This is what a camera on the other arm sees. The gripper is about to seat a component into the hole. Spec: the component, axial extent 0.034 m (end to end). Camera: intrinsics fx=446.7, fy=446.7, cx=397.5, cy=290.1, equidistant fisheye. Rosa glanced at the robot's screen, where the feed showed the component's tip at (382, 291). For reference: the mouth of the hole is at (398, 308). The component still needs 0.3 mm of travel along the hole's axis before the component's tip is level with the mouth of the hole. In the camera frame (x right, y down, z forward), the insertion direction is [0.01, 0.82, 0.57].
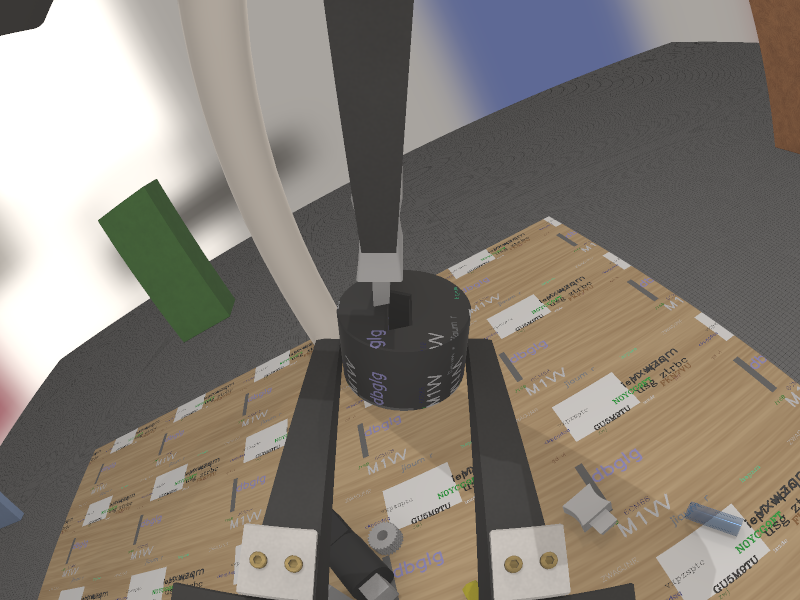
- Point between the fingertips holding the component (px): (382, 219)
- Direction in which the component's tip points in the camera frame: [0.01, 0.81, 0.59]
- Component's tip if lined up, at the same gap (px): (398, 308)
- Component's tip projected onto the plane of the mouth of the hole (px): (382, 292)

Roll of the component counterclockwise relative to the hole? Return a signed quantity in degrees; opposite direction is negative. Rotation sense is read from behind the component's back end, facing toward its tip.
0

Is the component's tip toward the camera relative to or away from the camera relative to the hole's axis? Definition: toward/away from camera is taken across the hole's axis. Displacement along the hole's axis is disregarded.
Away
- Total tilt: 1°
